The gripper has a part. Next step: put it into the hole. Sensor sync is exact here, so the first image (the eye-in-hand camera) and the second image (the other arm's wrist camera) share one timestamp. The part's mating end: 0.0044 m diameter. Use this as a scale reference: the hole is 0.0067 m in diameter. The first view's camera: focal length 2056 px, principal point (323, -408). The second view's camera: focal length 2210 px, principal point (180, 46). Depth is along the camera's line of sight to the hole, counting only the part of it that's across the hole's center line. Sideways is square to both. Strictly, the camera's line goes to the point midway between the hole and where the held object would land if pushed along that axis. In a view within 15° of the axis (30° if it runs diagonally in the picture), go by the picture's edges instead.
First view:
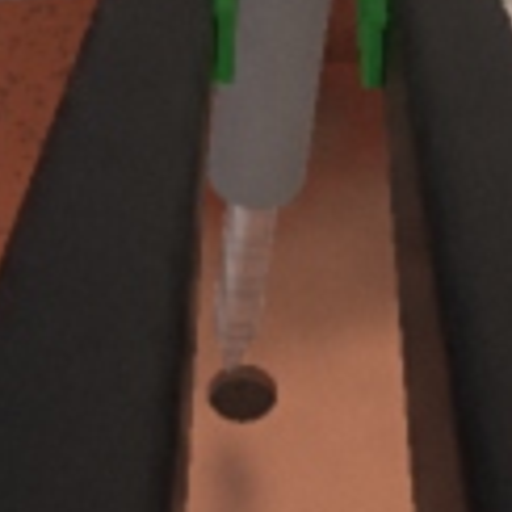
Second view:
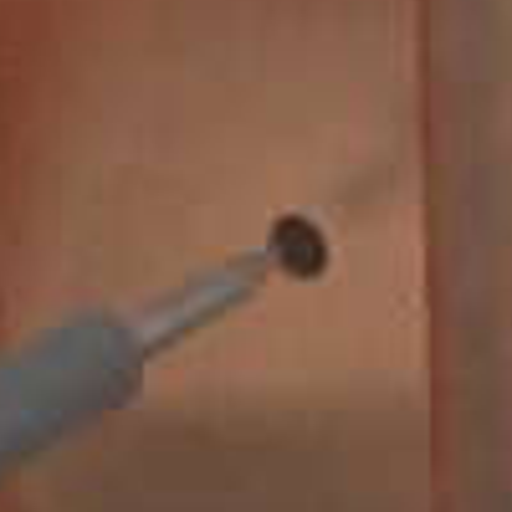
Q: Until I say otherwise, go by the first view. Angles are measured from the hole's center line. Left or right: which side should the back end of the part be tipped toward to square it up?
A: Left

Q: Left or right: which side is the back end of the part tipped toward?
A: Right

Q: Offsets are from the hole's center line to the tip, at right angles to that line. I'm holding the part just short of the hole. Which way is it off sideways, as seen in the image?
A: Left.

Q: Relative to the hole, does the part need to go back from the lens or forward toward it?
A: Back from the lens, 1.5 mm.
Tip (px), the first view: (230, 372)
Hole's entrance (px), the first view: (242, 393)
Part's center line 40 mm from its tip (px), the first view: (272, 47)
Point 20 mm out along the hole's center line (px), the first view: (247, 242)
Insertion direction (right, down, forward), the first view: [-0.04, 0.87, 0.49]
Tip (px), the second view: (282, 252)
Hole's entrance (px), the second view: (298, 247)
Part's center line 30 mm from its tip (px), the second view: (70, 375)
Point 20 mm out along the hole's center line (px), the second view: (179, 327)
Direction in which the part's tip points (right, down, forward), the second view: [0.62, -0.27, 0.74]
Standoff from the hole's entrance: 4.6 mm
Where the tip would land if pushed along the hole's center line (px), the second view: (308, 235)
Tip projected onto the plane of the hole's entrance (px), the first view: (229, 405)
